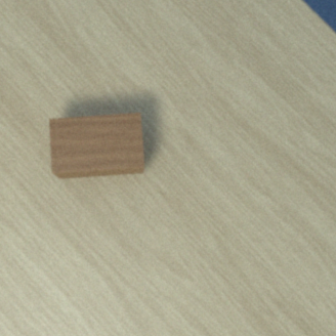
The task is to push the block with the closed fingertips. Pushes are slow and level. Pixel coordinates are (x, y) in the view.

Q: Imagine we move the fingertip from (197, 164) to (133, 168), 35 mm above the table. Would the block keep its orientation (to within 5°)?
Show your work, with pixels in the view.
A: In the view, it goes mostly left.
The center of mass is at (98, 147).
The push's line passes below the center of mass.
Pushing left, below the center of mass, turns it clockwise.
Answer: No.
